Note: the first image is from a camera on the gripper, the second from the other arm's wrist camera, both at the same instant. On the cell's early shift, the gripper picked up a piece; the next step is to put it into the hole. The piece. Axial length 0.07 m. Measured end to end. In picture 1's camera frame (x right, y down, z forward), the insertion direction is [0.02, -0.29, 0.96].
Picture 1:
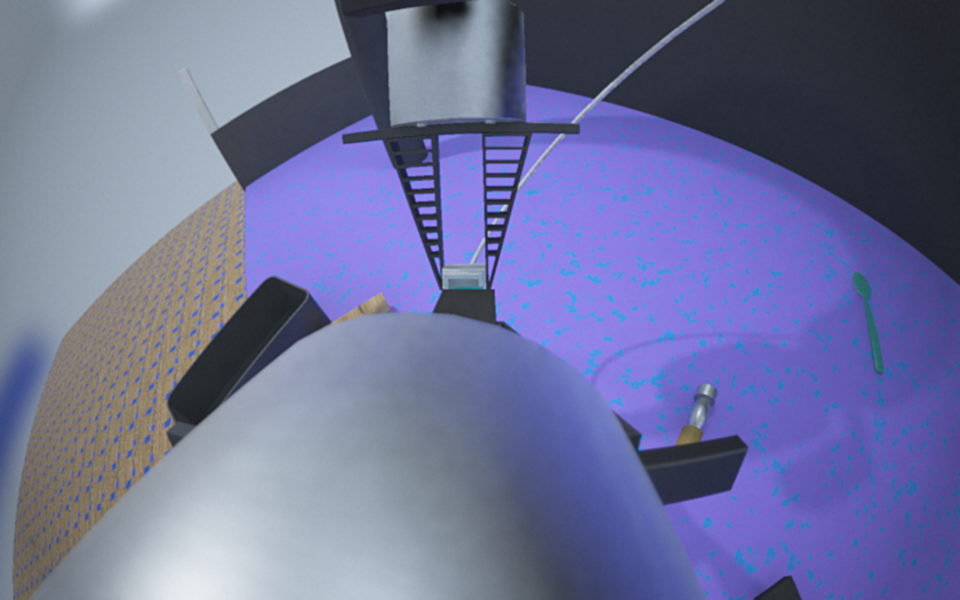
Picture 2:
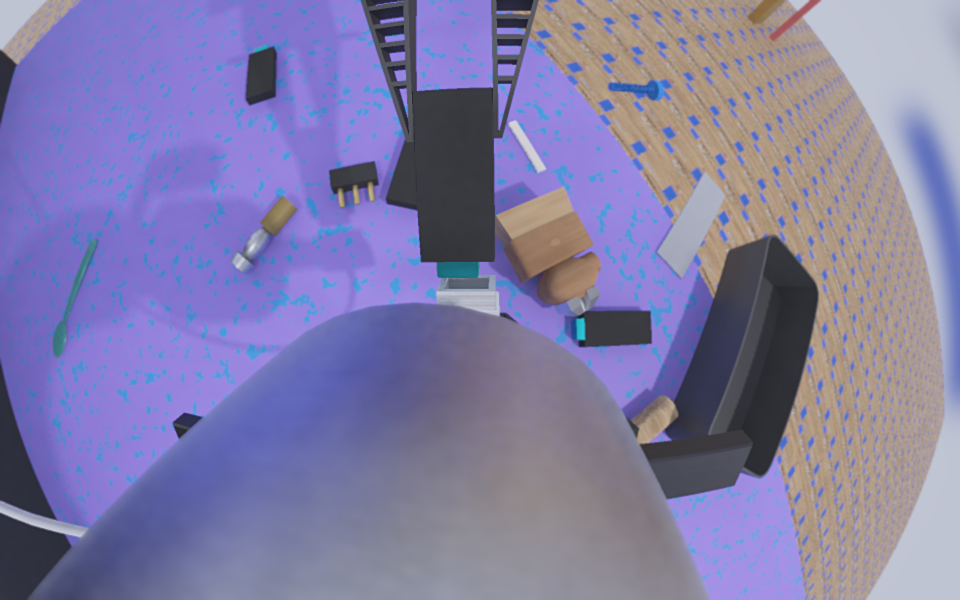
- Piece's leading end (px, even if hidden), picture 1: (469, 296)
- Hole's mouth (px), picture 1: (463, 290)
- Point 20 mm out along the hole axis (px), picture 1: (460, 300)
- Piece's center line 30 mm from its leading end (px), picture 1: (466, 314)
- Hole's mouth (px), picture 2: (467, 282)
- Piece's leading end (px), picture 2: (459, 272)
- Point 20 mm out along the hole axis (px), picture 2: (465, 232)
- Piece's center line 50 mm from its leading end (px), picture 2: (455, 144)
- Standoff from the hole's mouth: 3 mm
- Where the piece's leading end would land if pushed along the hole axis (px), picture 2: (459, 280)
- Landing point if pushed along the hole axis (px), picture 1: (469, 294)

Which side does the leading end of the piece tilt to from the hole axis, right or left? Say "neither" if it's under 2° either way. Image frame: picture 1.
neither

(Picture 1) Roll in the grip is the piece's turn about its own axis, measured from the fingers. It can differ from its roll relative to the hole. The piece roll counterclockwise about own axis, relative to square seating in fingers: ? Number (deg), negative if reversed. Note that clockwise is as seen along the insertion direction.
0

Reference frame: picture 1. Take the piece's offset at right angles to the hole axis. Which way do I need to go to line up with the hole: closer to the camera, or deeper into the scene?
Closer to the camera.

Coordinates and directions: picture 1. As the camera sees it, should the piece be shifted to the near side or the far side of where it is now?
the near side
